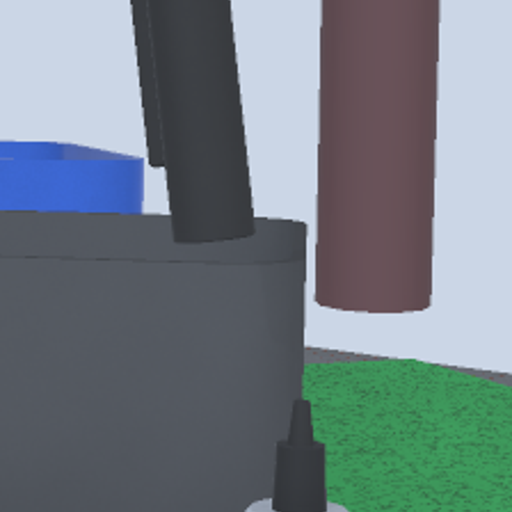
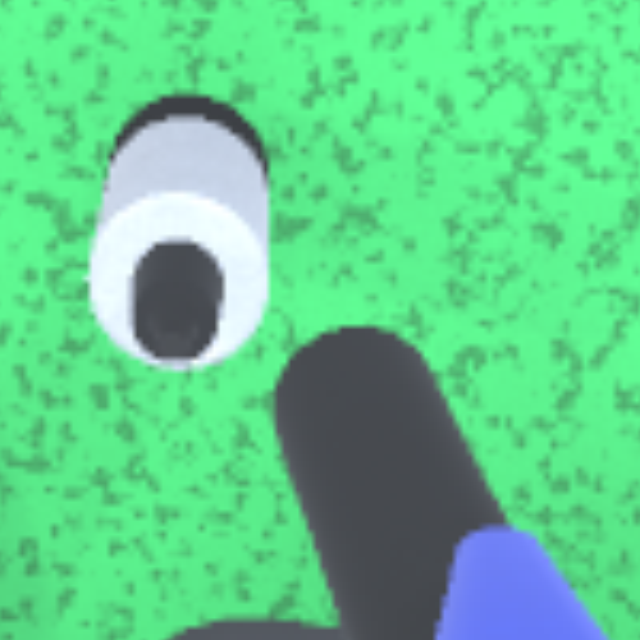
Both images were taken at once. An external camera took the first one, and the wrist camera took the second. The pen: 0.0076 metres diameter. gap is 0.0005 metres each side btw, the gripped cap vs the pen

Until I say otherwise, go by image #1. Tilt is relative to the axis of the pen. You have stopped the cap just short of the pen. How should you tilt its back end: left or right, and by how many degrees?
Right, 7.6°
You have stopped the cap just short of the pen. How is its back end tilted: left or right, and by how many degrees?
Left, 7.6°
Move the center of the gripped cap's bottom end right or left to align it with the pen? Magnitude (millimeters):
Right, 12.4 mm
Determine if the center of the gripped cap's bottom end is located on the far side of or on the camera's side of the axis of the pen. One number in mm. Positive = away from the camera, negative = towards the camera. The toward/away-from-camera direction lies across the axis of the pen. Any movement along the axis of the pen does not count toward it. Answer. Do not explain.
-5.5
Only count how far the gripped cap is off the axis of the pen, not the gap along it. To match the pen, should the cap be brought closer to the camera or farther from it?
Farther
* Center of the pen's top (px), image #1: [301, 400]
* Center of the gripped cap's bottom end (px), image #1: [214, 238]
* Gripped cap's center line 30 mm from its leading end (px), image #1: [190, 18]
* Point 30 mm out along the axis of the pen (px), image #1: [307, 185]
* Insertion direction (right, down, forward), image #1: [-0.02, 1.00, 0.06]
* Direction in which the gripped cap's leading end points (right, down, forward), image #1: [0.11, 0.99, 0.02]
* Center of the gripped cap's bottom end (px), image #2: [353, 404]
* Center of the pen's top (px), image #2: [172, 346]
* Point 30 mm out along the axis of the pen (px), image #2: [157, 498]
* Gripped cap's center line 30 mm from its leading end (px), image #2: [438, 606]
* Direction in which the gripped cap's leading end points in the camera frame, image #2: [-0.16, -0.54, 0.83]
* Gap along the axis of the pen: 22.7 mm
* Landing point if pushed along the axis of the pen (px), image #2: [343, 298]
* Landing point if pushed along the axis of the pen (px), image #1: [211, 404]
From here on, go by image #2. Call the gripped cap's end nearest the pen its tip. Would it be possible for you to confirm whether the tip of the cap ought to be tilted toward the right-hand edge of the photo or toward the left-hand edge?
It ought to be tilted toward the right-hand edge.
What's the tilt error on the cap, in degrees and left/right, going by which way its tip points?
7.4° left
